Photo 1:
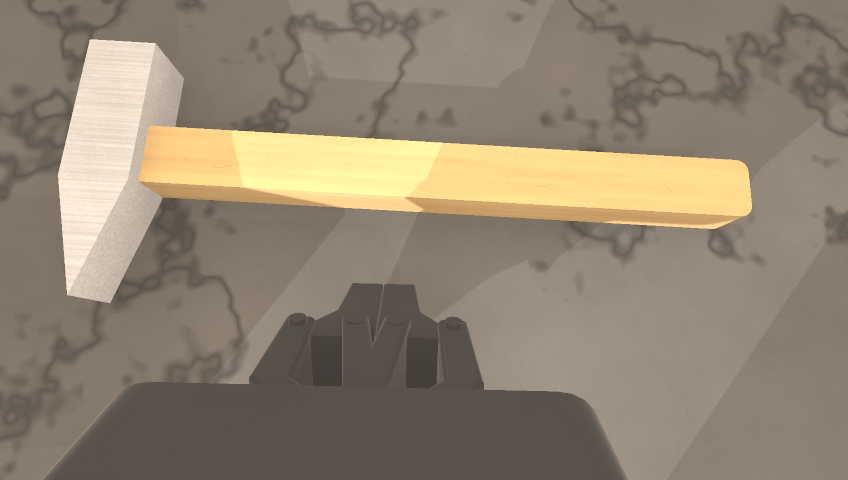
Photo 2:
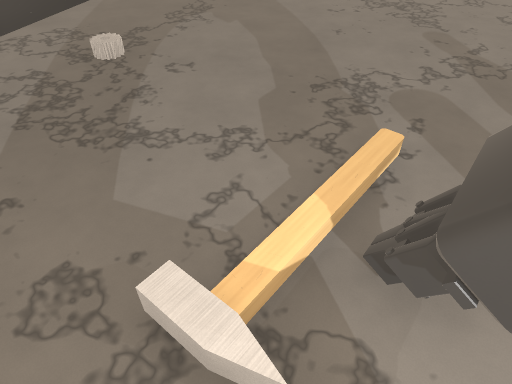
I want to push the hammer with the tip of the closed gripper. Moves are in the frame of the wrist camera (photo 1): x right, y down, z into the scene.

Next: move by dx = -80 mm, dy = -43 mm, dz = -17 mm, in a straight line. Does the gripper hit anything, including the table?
No

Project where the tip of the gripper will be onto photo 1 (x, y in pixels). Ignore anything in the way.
[96, 170]
